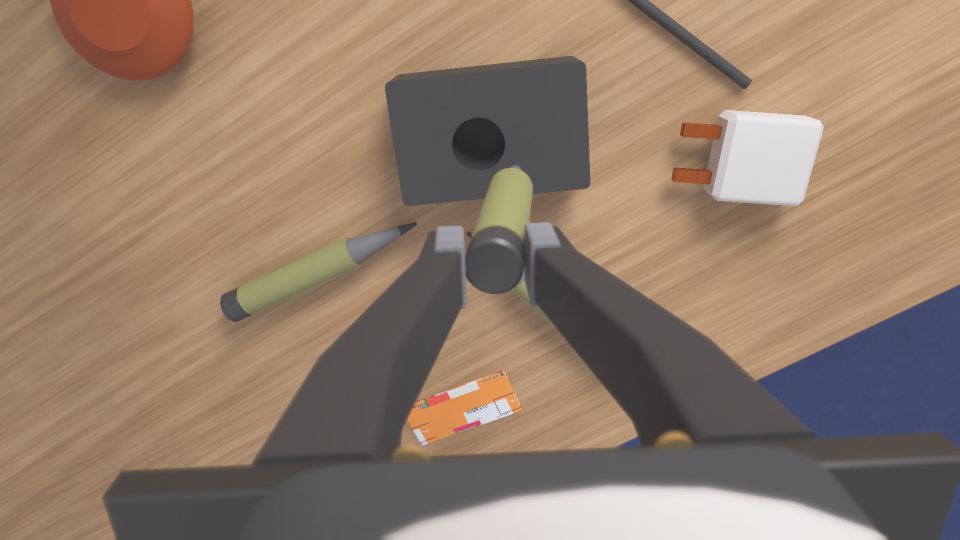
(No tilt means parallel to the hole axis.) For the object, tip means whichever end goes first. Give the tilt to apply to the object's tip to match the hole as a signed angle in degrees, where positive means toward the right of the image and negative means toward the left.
-5°

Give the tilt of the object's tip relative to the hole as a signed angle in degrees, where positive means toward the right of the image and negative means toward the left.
+5°

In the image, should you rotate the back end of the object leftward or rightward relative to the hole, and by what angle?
Rightward, 5°

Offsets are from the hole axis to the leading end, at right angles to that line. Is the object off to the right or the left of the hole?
It's off to the right.

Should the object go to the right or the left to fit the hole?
It should go to the left.

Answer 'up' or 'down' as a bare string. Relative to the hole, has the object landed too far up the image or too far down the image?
down

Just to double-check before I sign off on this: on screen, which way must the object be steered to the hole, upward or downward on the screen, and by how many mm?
Upward, 8.0 mm
